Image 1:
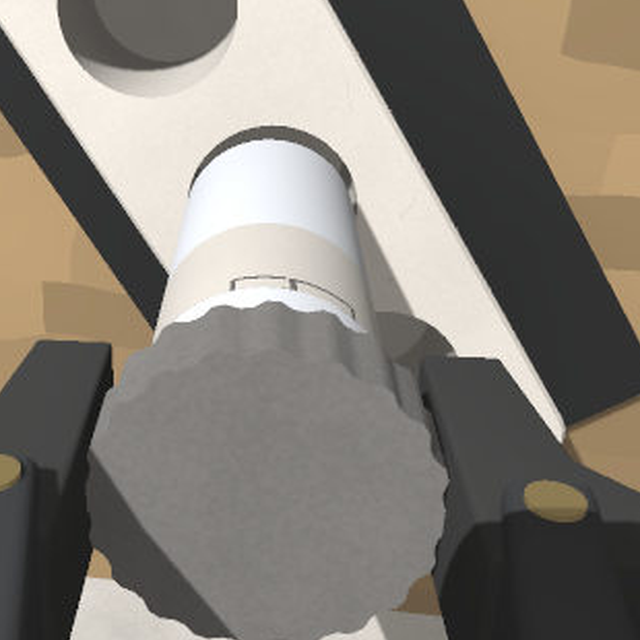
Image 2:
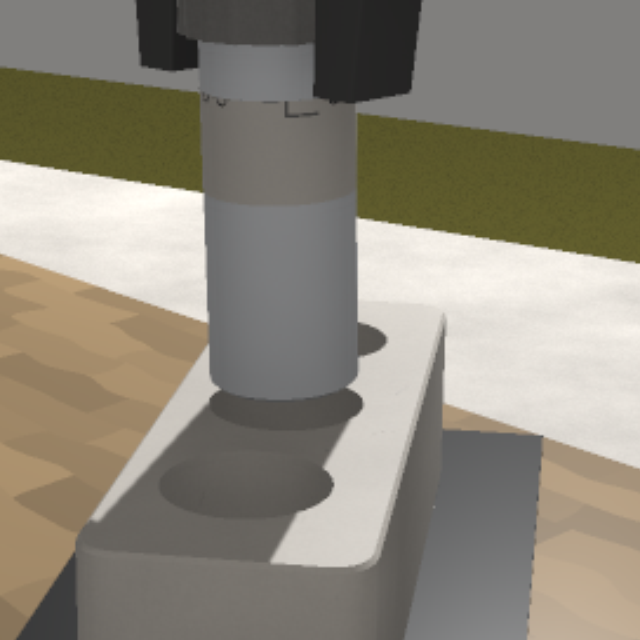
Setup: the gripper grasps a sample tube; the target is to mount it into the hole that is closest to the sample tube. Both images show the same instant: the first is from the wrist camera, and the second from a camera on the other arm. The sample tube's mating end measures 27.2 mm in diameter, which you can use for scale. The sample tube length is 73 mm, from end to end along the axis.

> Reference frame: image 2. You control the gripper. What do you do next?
It's lined up and straight, so guide it straight in.
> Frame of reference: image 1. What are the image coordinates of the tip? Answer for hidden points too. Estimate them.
(268, 217)
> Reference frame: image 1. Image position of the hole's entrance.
(271, 208)
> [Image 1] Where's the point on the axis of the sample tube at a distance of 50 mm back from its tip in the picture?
(265, 377)
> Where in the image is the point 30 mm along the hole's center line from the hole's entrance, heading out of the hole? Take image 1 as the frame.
(273, 278)
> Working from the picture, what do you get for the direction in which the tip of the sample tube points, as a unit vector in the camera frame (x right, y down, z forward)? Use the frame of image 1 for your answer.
[0.08, -0.40, 0.91]
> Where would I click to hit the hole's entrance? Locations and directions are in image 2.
(286, 402)
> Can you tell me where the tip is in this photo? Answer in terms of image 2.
(284, 378)
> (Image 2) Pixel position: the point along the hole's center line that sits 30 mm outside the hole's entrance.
(287, 245)
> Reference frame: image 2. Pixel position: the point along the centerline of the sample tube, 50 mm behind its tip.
(278, 110)
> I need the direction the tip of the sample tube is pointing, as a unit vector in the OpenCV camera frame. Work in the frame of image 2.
[0.01, 0.96, 0.28]
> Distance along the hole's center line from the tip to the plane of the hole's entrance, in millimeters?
4.7 mm
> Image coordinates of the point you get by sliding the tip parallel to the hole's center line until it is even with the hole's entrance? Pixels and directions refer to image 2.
(284, 402)
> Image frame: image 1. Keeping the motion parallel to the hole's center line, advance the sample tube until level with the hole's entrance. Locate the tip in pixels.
(268, 208)
